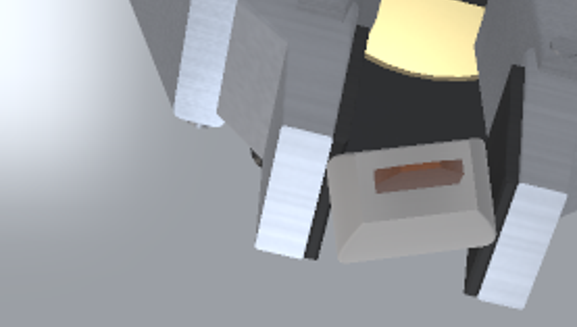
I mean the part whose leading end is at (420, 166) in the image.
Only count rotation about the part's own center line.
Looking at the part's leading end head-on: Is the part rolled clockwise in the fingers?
no
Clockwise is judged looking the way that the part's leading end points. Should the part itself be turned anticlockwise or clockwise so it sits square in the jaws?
anticlockwise
